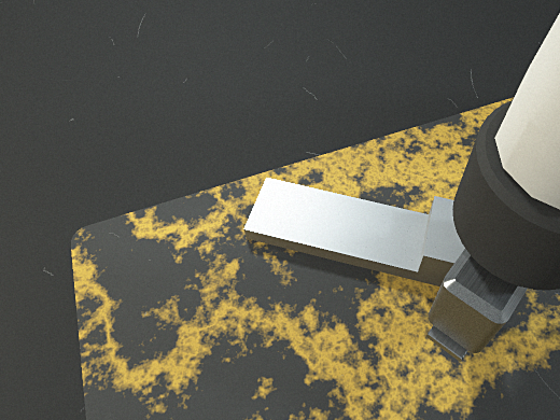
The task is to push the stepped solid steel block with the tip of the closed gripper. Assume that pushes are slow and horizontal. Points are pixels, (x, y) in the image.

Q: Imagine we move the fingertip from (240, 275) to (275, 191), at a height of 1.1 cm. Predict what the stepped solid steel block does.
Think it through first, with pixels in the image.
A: In the image, it goes mostly up.
The center of mass is at (382, 233).
The push's line passes left of the center of mass.
Pushing up, left of the center of mass, turns it clockwise.
Answer: It slides, and turns clockwise by about 25° (seen from above).
